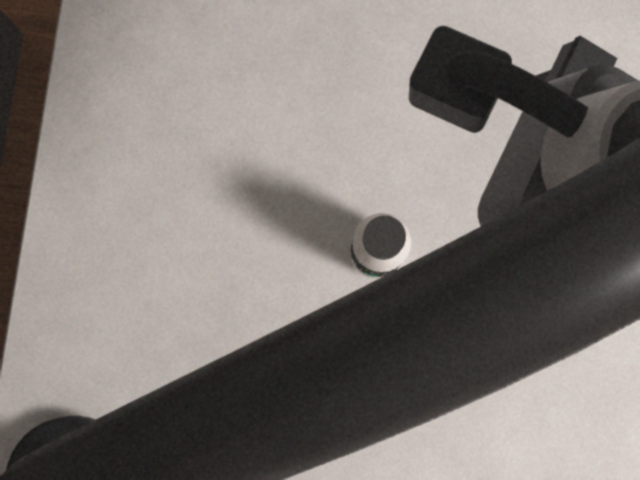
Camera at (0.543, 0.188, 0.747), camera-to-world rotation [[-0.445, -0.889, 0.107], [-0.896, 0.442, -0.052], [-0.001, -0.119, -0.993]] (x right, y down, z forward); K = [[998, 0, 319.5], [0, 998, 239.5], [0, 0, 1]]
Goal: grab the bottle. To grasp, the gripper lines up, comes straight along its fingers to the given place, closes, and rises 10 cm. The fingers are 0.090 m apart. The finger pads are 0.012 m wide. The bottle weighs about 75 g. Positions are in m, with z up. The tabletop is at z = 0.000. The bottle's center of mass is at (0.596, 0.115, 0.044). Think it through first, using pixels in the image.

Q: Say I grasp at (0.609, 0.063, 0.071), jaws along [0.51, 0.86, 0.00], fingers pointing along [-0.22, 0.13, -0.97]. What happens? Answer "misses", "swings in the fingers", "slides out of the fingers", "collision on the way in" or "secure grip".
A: Open fingertips: (375, 186) and (506, 196)
Their height above the table: 0.071 m
Way in: clear.
Between the pads: nothing. They close 0.017 m to the side of it.
Answer: misses
